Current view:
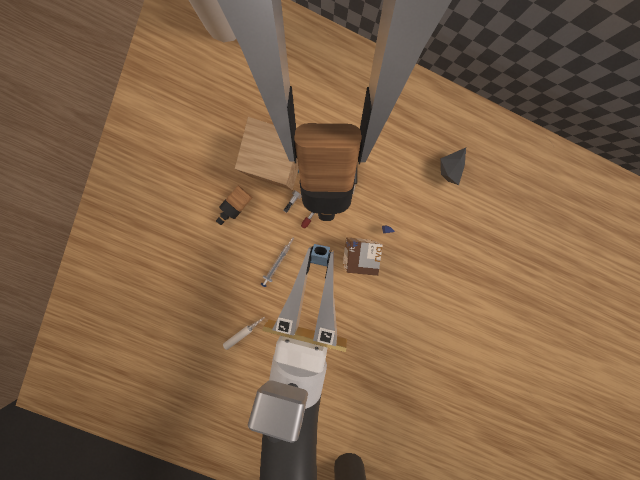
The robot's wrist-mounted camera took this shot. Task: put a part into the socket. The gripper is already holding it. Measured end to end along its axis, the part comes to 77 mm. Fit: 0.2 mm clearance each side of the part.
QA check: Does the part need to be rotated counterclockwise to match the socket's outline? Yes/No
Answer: No
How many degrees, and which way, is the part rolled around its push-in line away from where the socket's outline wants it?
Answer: 10° counterclockwise.
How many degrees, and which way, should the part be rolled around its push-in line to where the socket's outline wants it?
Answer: 10° clockwise.
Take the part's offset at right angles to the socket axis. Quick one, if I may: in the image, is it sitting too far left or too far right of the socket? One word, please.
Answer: right
